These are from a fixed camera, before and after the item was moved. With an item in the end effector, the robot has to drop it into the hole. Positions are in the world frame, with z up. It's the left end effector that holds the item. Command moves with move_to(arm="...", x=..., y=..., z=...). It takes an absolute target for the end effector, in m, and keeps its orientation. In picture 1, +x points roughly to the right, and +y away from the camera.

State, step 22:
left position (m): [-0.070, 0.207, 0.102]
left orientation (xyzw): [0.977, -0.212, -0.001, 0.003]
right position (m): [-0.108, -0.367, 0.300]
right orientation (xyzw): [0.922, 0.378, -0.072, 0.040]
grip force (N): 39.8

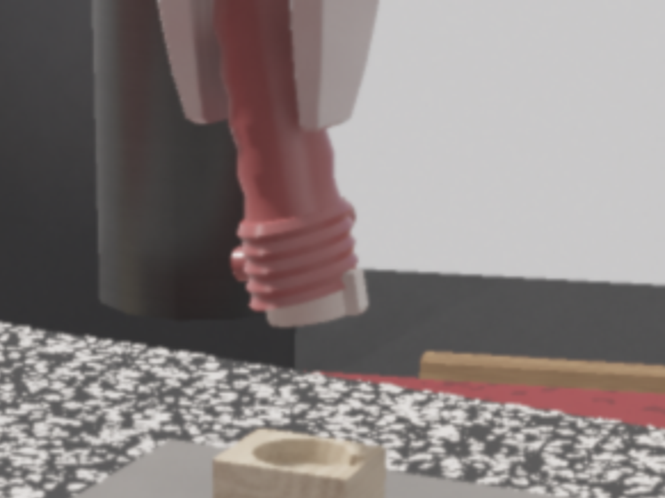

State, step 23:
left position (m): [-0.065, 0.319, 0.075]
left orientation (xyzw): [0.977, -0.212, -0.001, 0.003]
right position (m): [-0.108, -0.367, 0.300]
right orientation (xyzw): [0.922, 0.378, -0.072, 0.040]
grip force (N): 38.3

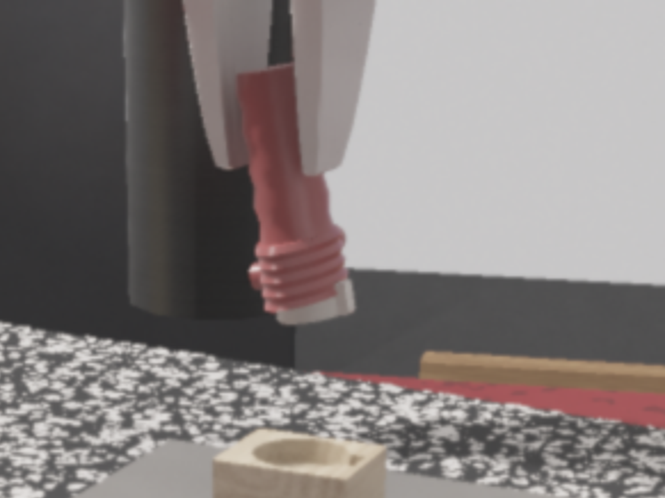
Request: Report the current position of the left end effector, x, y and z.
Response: [-0.065, 0.319, 0.075]
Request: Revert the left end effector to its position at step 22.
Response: move_to(arm="left", x=-0.070, y=0.207, z=0.102)
